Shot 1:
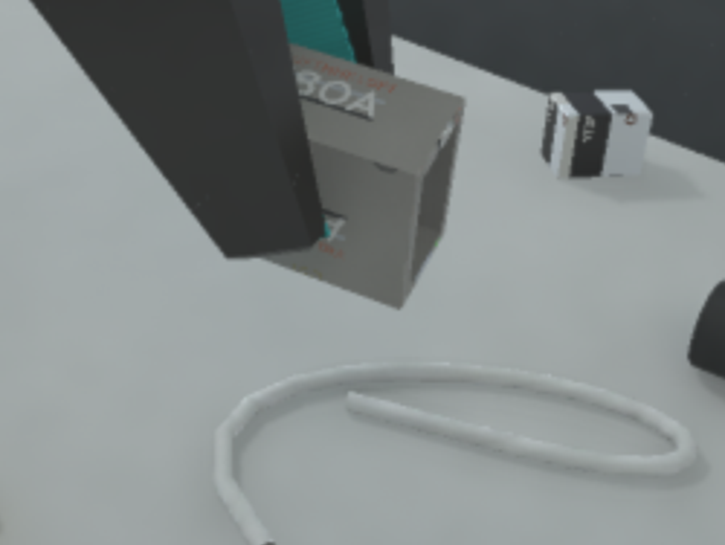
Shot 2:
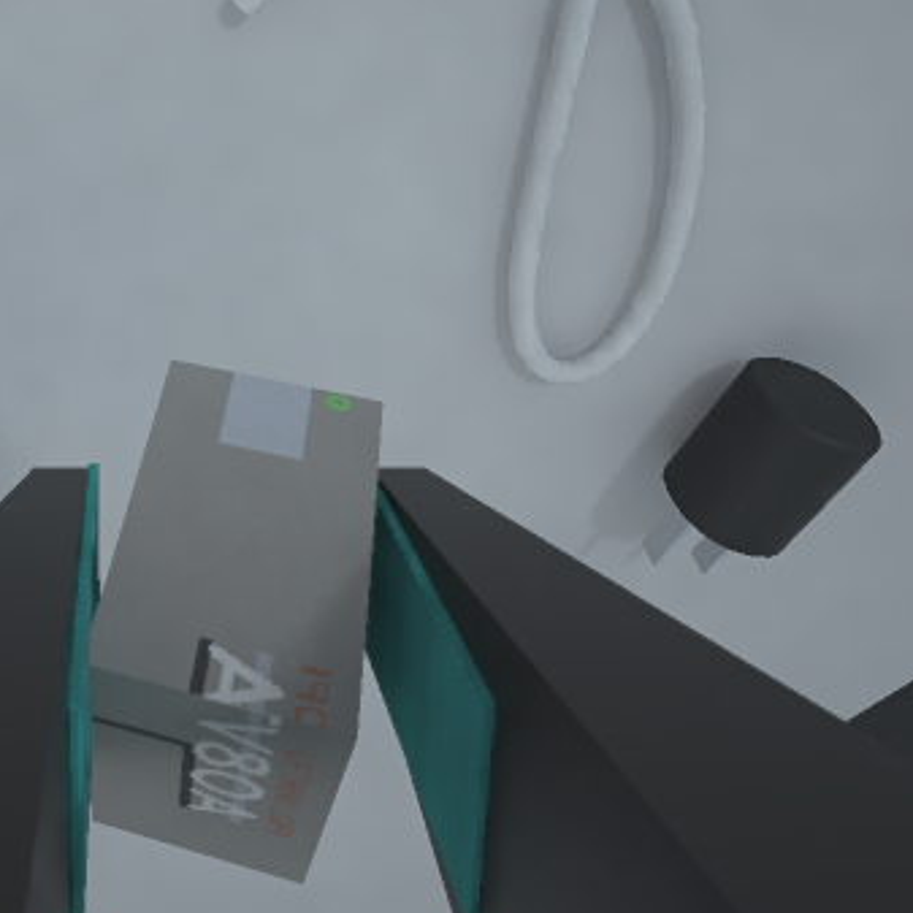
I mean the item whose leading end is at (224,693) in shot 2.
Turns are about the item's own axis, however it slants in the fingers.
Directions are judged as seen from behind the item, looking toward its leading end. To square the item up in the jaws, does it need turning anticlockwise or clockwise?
Anticlockwise
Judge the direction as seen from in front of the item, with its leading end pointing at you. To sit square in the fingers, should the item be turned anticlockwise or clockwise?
Clockwise
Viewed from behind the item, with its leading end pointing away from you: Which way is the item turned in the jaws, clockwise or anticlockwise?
Clockwise
